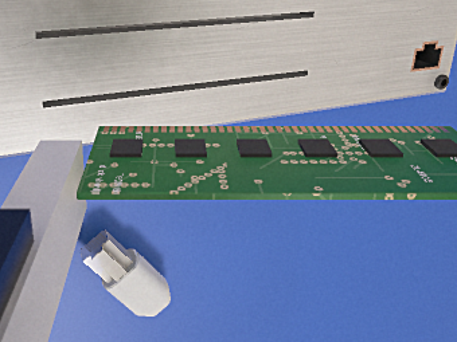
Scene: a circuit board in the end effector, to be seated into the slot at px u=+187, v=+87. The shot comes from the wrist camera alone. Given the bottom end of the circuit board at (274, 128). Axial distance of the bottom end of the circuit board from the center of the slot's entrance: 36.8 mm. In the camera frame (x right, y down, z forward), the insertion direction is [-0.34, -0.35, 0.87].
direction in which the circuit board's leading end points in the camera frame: [0.00, -0.36, 0.93]
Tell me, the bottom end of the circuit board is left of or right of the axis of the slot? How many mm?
right, 8.6 mm
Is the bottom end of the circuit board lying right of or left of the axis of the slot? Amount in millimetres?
right, 8.6 mm
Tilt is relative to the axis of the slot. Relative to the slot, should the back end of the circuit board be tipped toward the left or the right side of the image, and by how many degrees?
Toward the right side, 20 degrees
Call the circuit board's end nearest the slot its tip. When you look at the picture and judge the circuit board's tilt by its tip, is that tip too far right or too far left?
The tip is too far right.
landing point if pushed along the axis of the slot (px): (212, 83)
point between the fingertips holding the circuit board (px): (294, 170)
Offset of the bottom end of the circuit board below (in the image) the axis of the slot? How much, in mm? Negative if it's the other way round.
-0.2
